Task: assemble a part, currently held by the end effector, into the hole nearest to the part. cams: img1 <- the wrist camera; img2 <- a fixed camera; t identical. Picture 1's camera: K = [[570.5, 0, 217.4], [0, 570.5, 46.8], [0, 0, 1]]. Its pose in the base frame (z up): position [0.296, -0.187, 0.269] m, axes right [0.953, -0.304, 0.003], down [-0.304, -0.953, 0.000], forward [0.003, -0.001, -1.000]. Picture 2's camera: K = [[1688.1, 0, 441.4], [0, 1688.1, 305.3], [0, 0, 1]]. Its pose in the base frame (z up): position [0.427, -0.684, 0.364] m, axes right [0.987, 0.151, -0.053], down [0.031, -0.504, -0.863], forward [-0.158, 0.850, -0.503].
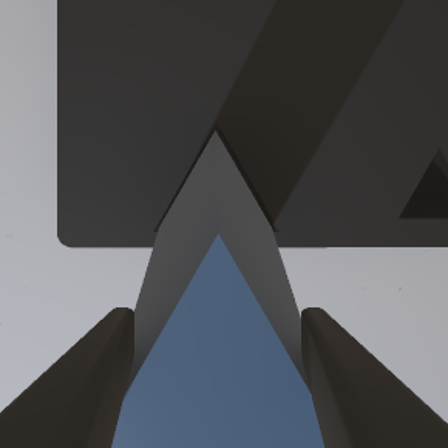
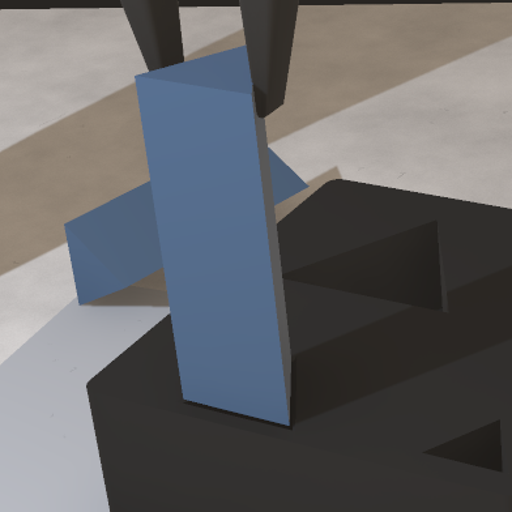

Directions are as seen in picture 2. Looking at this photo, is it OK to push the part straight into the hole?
Yes. It's lined up and straight, so guide it straight in.

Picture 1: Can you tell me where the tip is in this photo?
(215, 195)

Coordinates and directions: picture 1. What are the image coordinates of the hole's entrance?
(216, 195)

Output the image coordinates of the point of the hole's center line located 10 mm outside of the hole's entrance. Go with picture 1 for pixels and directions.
(216, 202)

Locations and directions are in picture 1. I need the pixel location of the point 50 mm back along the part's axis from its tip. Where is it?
(216, 242)

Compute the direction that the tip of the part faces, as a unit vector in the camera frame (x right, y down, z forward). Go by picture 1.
[-0.01, 0.00, 1.00]

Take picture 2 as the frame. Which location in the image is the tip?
(254, 393)

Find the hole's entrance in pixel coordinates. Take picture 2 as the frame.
(255, 395)

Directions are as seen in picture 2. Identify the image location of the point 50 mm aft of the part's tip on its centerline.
(238, 260)

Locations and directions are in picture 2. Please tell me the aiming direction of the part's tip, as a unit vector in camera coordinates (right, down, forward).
[0.05, 0.86, 0.50]

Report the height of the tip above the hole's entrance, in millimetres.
0 mm

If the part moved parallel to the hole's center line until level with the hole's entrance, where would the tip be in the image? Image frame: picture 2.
(254, 394)

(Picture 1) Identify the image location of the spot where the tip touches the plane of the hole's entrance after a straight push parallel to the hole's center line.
(215, 194)
